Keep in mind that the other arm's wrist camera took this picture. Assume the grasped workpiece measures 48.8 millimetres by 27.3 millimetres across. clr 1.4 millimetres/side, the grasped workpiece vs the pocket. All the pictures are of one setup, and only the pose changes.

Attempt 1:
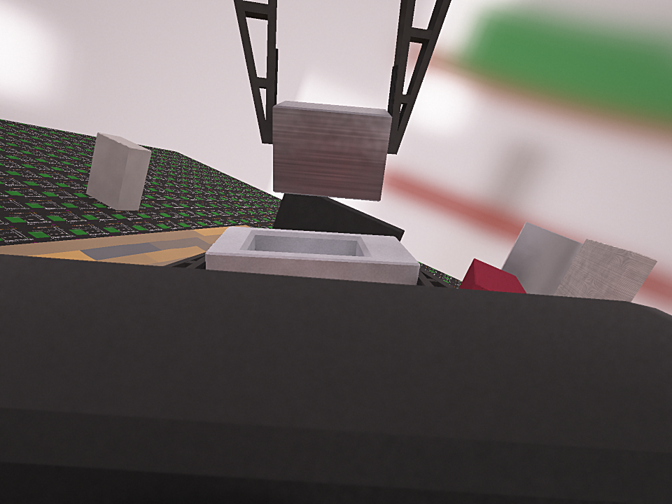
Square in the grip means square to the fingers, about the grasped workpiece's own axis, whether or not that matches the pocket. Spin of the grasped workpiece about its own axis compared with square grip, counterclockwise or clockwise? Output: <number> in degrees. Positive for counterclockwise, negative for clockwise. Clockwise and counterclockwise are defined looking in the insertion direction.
-12
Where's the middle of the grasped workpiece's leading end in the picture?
(328, 188)
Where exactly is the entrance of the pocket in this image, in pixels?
(307, 242)
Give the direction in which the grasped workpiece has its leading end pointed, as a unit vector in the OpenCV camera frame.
[-0.08, 0.89, 0.46]
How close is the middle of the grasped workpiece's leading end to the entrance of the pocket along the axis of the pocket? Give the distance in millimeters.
23.5 mm

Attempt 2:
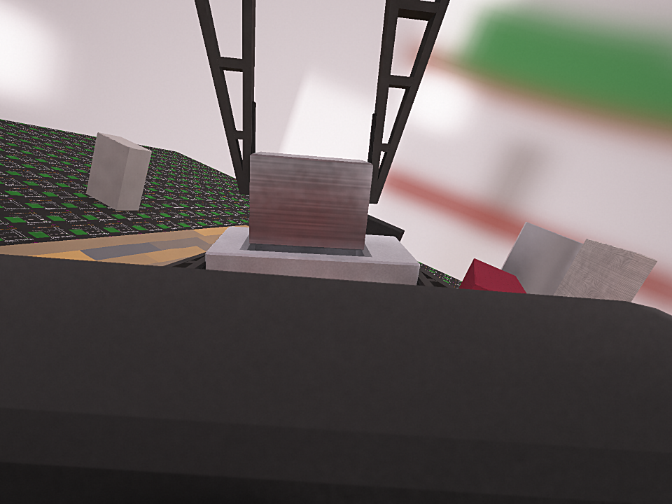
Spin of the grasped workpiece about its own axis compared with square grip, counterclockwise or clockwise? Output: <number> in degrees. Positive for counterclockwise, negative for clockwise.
0
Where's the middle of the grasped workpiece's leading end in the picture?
(307, 239)
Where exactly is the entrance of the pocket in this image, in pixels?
(307, 242)
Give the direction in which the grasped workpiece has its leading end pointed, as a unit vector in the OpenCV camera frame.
[-0.08, 0.95, 0.30]
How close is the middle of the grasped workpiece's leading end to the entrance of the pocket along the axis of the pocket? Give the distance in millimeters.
1.4 mm

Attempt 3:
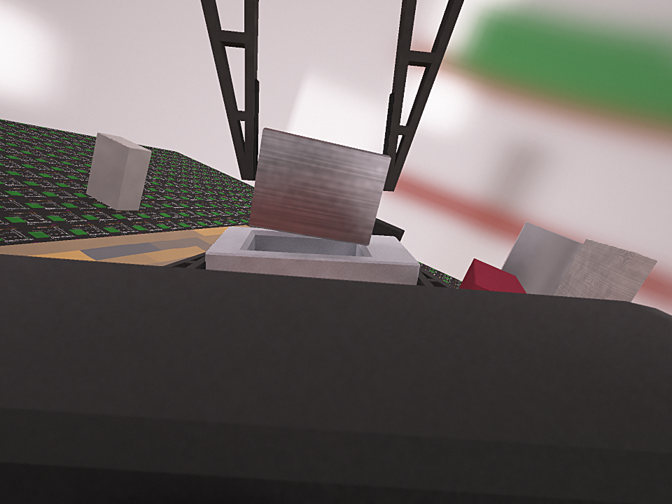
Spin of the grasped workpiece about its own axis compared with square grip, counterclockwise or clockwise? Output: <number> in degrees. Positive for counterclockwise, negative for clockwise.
6
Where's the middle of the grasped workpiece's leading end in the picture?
(307, 228)
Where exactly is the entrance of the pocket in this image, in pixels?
(307, 242)
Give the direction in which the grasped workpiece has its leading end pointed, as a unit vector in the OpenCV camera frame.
[-0.21, 0.93, 0.29]
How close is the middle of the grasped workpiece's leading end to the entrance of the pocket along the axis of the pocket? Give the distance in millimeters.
8.8 mm

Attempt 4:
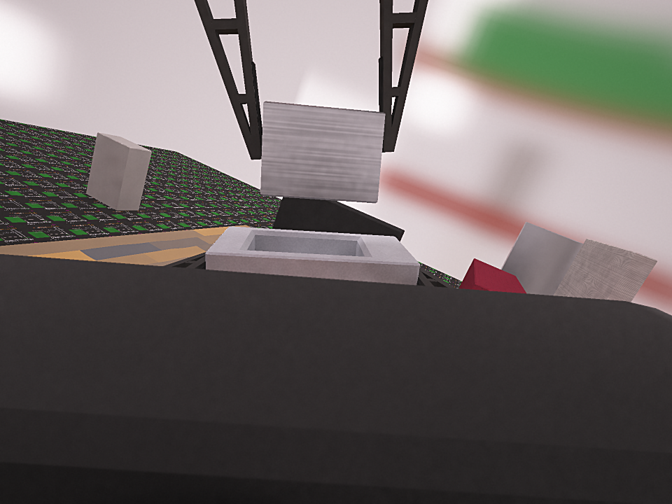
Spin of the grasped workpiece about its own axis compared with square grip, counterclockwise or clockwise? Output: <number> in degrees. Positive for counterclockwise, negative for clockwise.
1
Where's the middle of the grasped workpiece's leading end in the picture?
(318, 198)
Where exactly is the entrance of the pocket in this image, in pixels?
(307, 242)
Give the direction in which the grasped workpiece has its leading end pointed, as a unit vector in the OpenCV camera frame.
[-0.07, 0.98, 0.16]
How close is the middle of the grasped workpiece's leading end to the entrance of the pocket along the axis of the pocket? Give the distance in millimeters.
20.2 mm

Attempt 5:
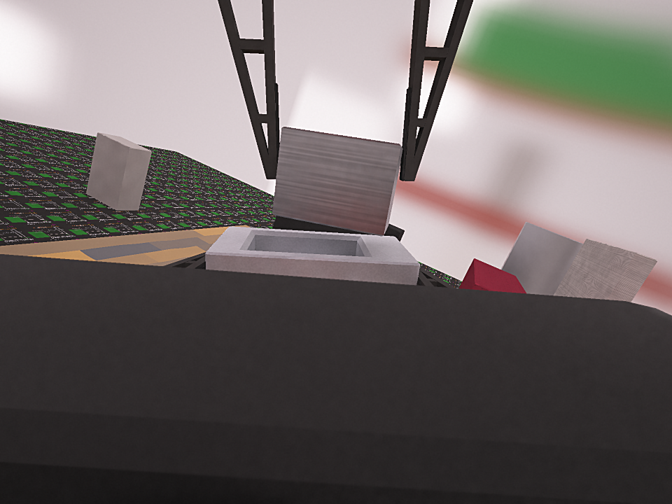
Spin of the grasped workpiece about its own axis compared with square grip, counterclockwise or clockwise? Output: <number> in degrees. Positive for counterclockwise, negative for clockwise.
-17
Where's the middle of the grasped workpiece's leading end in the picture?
(333, 221)
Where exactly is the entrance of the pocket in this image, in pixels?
(307, 242)
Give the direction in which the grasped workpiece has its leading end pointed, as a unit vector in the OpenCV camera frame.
[-0.15, 0.95, 0.26]
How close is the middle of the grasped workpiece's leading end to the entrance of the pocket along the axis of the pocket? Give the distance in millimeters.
10.7 mm

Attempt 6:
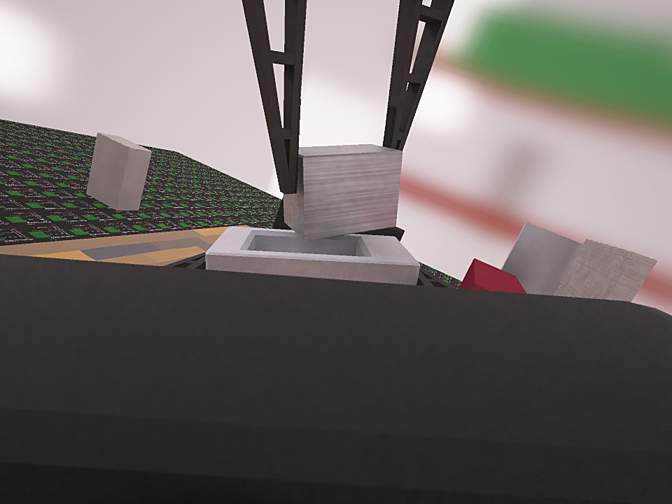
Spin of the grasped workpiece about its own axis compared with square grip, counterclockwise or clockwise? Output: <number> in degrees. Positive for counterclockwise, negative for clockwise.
-9
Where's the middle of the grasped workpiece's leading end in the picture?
(339, 225)
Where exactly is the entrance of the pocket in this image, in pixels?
(307, 242)
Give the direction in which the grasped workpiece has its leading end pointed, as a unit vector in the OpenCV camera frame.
[-0.02, 0.91, 0.40]
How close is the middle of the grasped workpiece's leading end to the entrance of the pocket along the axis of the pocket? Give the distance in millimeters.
5.9 mm

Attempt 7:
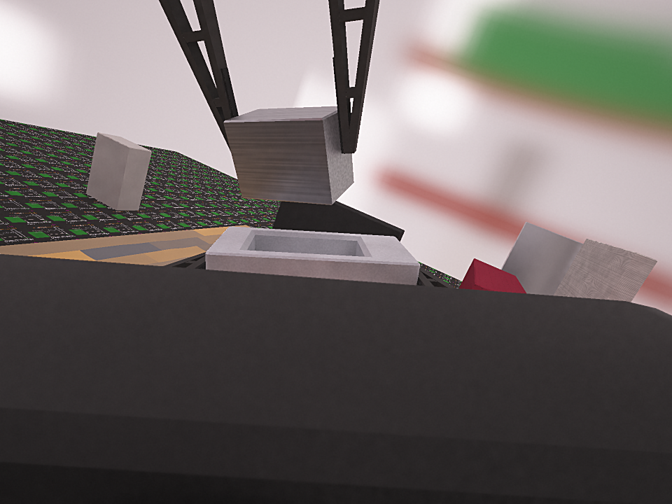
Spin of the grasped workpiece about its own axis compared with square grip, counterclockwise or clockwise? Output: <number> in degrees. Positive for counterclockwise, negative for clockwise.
-7
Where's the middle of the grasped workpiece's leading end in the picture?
(298, 191)
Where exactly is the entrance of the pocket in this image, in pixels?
(307, 242)
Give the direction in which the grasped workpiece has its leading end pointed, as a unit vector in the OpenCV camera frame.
[0.10, 0.85, 0.51]
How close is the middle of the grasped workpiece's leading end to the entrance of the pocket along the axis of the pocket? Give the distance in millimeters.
20.6 mm

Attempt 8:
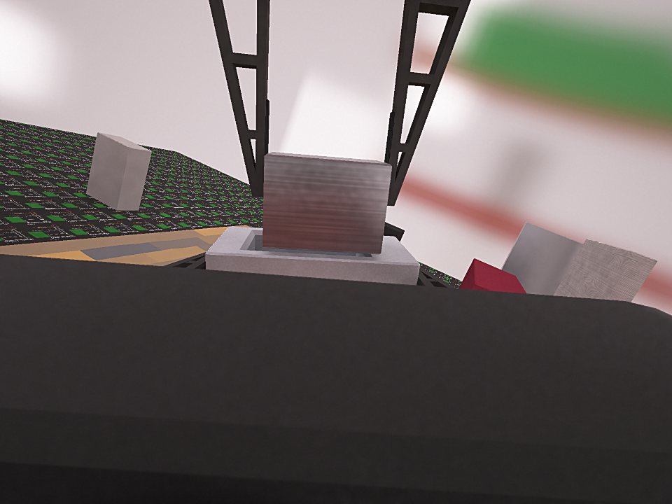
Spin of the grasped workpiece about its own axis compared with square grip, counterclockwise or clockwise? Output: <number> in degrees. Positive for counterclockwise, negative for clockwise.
0
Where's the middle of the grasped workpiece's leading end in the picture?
(321, 242)
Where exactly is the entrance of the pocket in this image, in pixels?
(307, 242)
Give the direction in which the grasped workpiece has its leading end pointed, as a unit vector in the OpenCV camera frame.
[-0.08, 0.95, 0.30]
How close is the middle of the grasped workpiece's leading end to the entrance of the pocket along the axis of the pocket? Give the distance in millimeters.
2.0 mm
